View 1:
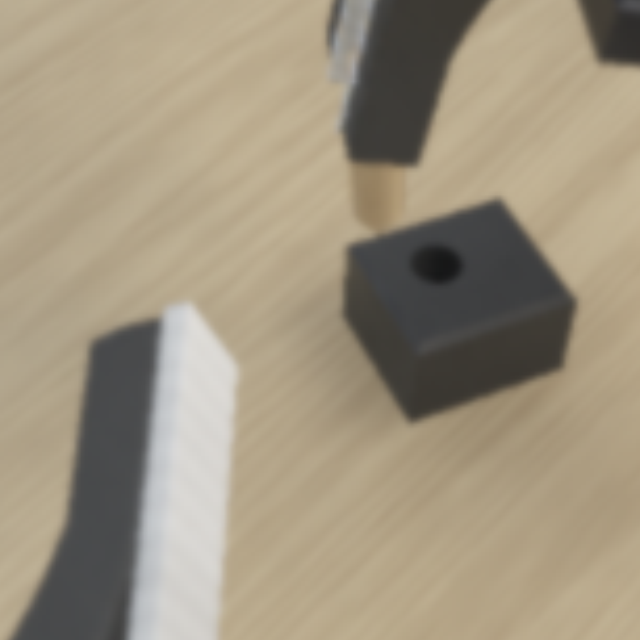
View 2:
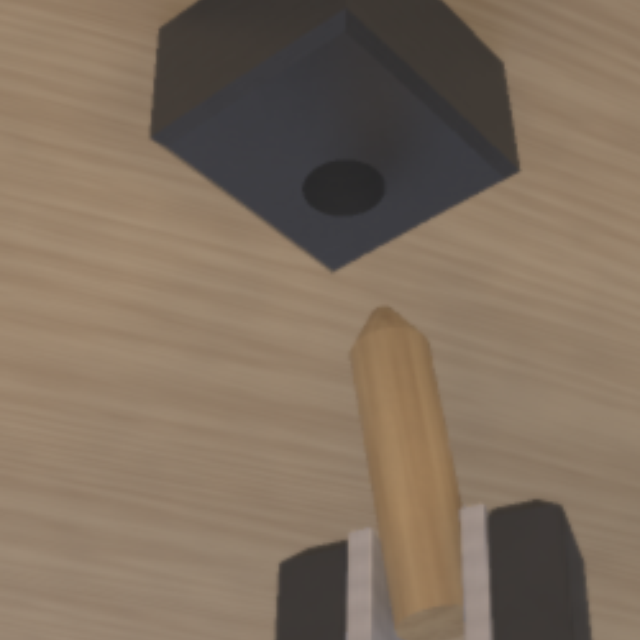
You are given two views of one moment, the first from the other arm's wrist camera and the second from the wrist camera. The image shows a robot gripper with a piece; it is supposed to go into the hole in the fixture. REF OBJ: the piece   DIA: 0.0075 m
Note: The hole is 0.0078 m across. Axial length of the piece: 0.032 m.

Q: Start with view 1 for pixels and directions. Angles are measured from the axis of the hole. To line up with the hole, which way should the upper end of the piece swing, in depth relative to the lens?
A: Away from the lens

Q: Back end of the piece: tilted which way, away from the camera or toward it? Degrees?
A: Toward the camera, 5°

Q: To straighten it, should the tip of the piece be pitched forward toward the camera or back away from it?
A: The tip should be pitched forward toward the camera.

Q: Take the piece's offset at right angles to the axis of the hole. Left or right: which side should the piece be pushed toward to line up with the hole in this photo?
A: right

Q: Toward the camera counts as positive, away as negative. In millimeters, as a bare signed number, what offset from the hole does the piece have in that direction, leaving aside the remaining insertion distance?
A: 2.1

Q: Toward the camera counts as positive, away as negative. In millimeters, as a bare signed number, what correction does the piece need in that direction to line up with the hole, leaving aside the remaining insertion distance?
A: -2.1

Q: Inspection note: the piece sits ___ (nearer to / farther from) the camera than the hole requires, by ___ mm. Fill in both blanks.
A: Nearer to, 2.1 mm

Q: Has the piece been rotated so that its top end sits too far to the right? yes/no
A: no

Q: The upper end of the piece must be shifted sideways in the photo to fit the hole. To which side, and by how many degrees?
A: Right, 3°

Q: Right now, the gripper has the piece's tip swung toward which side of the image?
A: Right
